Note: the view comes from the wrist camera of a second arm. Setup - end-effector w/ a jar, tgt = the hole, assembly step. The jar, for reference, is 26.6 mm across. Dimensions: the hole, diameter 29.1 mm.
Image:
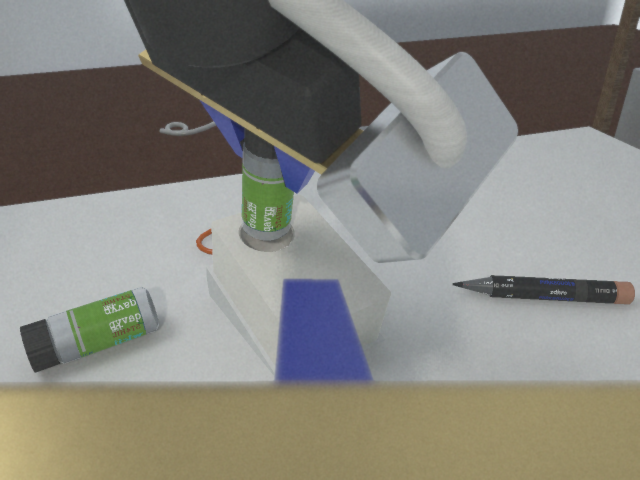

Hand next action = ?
It's lined up and straight, so guide it straight in.
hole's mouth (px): [266, 232]
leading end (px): [266, 226]
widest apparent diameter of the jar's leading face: 41 px
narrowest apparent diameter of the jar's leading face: 27 px
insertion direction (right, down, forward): [-0.11, 0.72, 0.68]
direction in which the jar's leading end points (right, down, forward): [-0.11, 0.72, 0.68]
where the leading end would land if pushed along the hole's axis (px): [265, 233]
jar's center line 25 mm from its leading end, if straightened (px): [268, 190]
